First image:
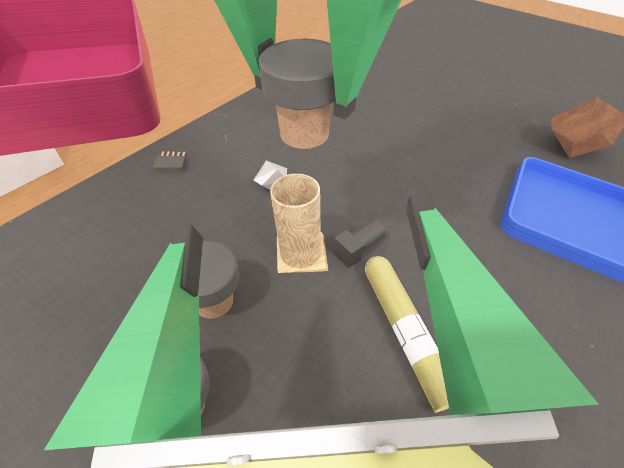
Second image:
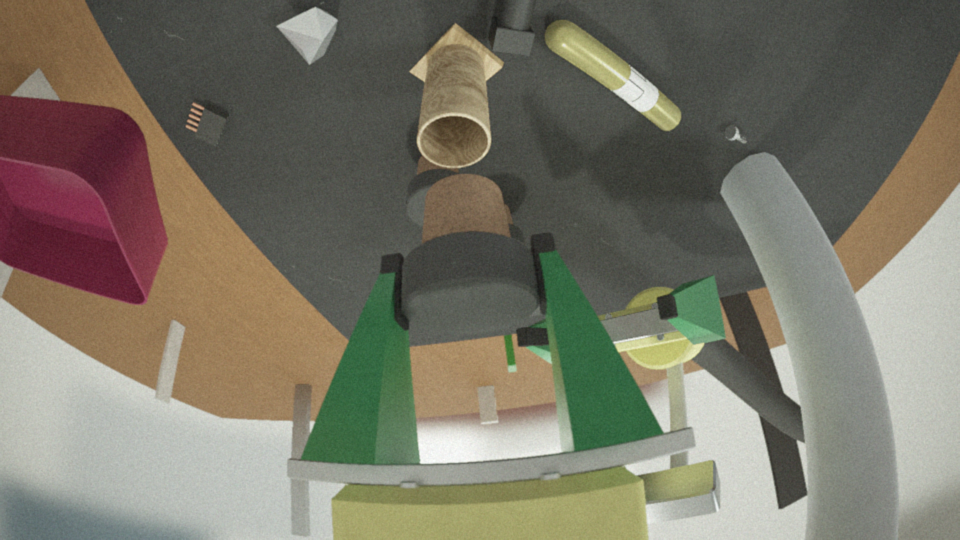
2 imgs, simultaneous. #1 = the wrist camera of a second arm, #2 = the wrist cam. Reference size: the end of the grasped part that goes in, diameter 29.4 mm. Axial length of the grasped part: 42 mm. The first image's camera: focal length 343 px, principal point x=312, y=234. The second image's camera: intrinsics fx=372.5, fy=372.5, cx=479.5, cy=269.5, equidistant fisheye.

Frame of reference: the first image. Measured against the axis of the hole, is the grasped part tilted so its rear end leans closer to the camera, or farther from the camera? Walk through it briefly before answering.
If it were straight, the grasped part would be seen about 57° from end-on
It's seen about 54° from end-on
Its rear end leans 57 - 54 = 3° closer to the camera, so its leading end points farther from the camera
Answer: closer
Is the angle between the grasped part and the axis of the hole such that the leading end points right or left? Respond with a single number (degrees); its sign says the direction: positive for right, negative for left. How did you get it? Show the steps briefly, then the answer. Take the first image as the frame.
Leading end at x=304, y=133
30 mm back along its center line: x=303, y=82
If it were straight, that would be at x=302, y=81
The difference has a component of 1.1 px right
At about 2.01 px/mm, that's 1.1 / 2.01 = 0.5 mm
Its rear end leans asin(0.5 / 30) = 1° that way, so its leading end points left
Answer: -1
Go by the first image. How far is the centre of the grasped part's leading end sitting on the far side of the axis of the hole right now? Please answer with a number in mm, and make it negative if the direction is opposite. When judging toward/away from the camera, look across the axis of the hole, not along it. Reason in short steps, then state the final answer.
The first image: leading end at x=304, y=133, hole at x=295, y=189
The second image: leading end at x=463, y=200, hole at x=453, y=142
Let g be the gap along the axis, d the offset away from the first image's camera, and s the offset to the right in the first image
s ≈ 8.0 mm
In the first image it looks 30.8 mm out along the axis: 0.74 g + 0.67 d - 0.02 s = 30.8
In the second image it looks 20.5 mm out along the axis: 0.65 g - 0.5 d - 0.57 s = 20.5
Solving: g = 40.1 mm, d = 2.0 mm
Answer: 2.0
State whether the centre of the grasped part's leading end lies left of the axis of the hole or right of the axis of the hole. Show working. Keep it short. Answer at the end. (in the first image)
Leading end at x=304, y=133, hole at x=295, y=189
Gap along the axis ≈ 39.9 mm
Pushed straight in, it lands at x=307, y=186
Its miss has a component of 12.3 px right
Scale that way ≈ 1.53 px/mm
Offset = 12.3 / 1.53 = 8.0 mm
Answer: right
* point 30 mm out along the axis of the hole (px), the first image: x=291, y=151
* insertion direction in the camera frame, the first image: [0.03, 0.65, 0.76]
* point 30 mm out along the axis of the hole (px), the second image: x=453, y=193
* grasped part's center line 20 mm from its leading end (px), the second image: x=466, y=248
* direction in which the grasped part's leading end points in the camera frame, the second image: [-0.07, -0.87, 0.48]
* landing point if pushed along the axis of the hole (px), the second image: x=463, y=129
